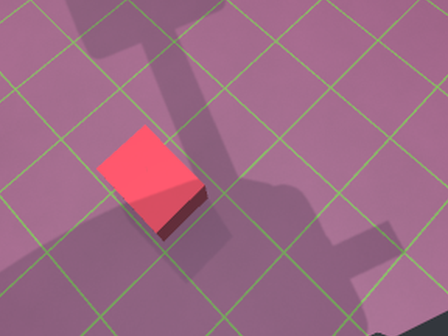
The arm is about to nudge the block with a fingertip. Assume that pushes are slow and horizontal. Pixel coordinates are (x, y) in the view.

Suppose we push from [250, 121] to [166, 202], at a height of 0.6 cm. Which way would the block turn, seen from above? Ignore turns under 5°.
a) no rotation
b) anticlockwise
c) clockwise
c
